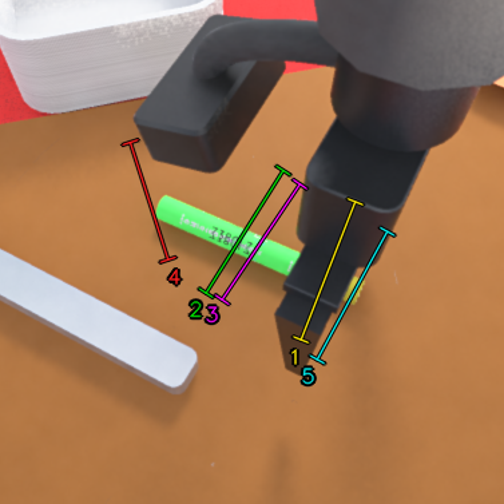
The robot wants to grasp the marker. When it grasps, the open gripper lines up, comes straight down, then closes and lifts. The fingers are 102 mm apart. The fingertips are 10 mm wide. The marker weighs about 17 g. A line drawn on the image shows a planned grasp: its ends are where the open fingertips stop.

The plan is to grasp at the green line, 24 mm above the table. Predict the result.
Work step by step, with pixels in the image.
Open fingertips: [206, 293] and [283, 170]
Way in: clear.
Between the pads: nothing. They close 8 mm short of it.
Answer: The fingers miss it, and close on air.
